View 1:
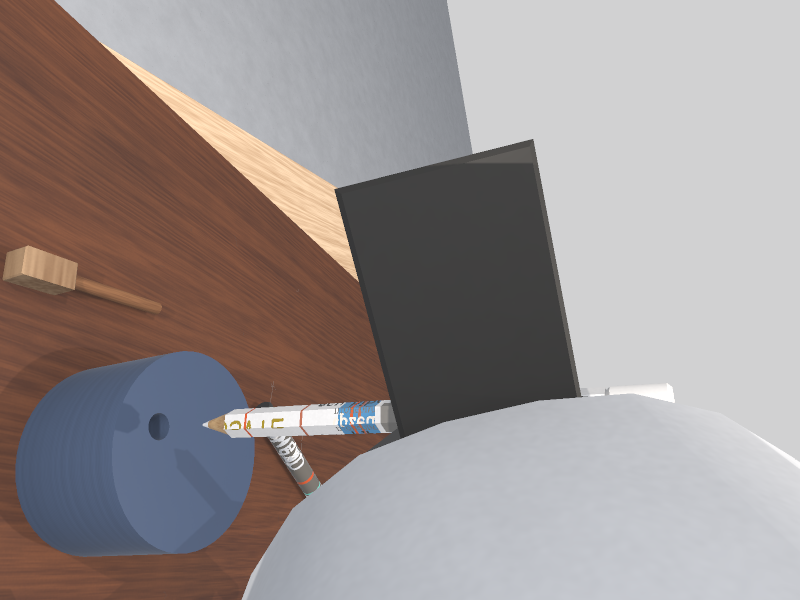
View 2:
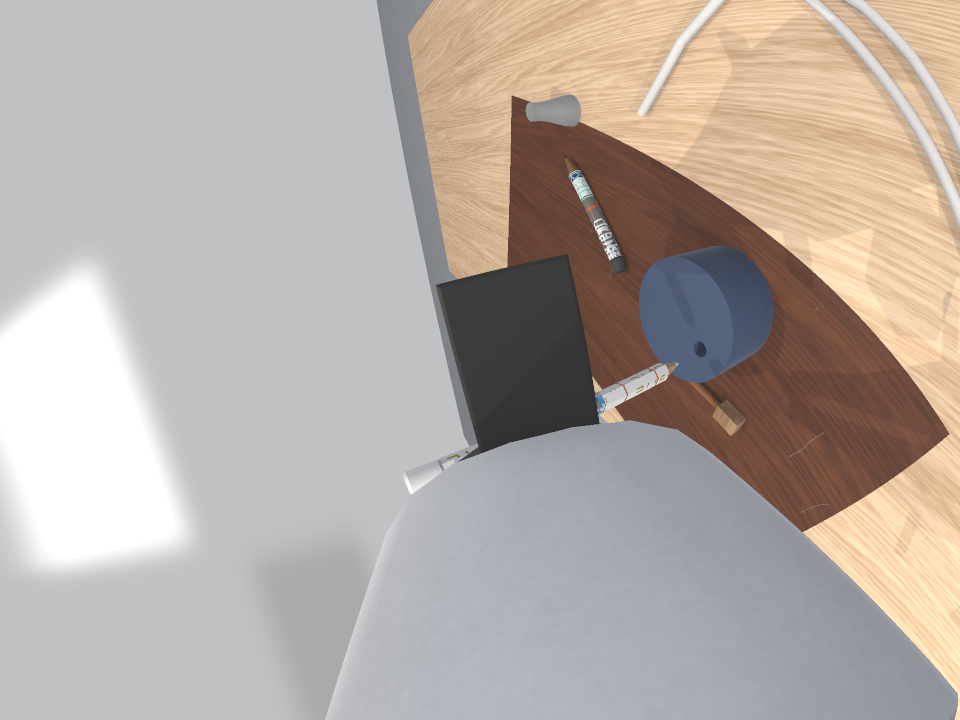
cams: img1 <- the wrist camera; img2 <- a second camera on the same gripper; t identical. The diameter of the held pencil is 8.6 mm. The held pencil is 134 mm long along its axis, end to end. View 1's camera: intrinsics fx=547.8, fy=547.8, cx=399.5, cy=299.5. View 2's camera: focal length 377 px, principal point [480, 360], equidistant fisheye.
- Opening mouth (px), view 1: [159, 426]
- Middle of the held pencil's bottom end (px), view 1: [203, 424]
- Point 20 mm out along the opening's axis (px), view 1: [206, 419]
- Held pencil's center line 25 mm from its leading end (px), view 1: [266, 421]
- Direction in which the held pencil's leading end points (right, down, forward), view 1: [-0.89, 0.13, 0.43]
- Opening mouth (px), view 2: [699, 349]
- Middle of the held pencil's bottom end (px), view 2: [678, 363]
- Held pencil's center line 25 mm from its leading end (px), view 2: [644, 380]
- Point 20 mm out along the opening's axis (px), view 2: [675, 361]
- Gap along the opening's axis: 21 mm
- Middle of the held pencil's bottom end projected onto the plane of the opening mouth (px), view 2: [704, 349]
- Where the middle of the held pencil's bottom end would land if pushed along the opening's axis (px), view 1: [151, 431]
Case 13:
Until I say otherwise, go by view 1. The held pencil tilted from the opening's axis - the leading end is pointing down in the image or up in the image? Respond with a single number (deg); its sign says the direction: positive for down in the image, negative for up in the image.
-4
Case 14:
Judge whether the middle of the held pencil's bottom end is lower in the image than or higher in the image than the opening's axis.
Lower
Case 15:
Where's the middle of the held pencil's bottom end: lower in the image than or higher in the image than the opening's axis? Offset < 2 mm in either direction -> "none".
none
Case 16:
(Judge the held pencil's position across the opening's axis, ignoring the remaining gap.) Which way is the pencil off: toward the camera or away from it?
Toward the camera, 3 mm.
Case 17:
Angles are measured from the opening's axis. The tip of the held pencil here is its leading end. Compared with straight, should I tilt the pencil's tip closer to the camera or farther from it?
Closer to the camera.
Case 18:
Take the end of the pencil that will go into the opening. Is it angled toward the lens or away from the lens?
Away from the lens
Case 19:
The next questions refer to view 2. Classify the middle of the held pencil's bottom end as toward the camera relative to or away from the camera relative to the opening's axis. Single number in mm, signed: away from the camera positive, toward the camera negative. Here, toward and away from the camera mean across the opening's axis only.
-3
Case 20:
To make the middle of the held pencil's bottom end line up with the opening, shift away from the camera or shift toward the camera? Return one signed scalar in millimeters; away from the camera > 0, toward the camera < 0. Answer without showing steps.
3
